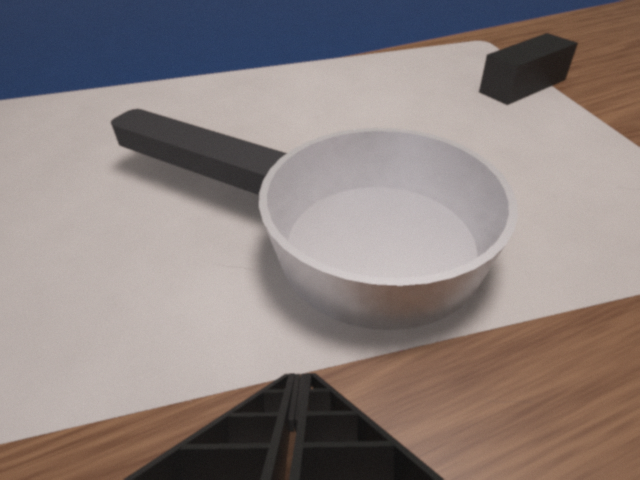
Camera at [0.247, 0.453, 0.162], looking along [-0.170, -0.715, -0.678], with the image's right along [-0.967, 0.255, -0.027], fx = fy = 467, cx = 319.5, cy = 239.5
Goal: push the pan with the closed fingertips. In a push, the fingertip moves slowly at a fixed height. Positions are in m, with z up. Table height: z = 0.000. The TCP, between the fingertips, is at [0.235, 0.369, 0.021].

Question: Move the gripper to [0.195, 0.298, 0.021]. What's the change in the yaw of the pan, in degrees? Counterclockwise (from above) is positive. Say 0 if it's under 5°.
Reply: 0
